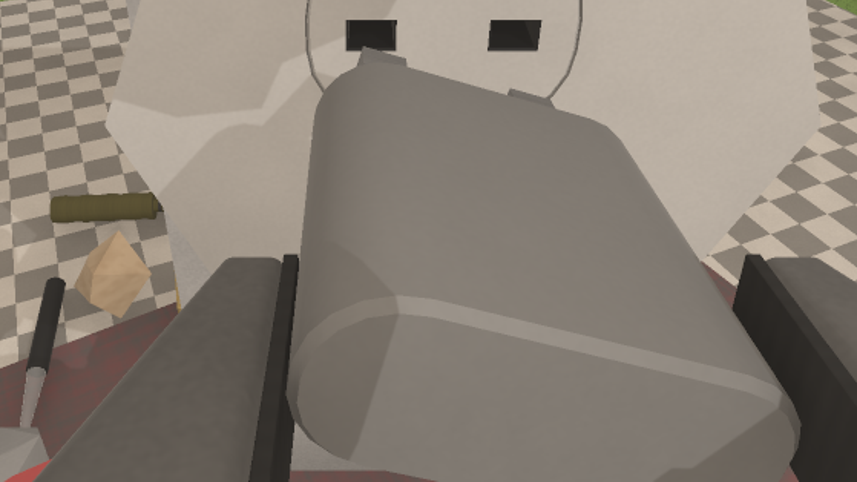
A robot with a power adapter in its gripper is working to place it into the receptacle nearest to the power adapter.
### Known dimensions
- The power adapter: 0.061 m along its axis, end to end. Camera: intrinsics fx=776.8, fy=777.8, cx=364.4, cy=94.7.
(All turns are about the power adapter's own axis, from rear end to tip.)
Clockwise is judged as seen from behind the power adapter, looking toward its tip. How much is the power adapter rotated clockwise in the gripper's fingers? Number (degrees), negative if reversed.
17
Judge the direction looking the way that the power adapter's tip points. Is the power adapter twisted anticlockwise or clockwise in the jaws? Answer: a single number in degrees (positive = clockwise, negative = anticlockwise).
17
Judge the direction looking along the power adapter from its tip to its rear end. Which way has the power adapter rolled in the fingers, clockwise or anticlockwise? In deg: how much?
17° anticlockwise
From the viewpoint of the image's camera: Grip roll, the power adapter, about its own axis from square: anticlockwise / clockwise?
Clockwise
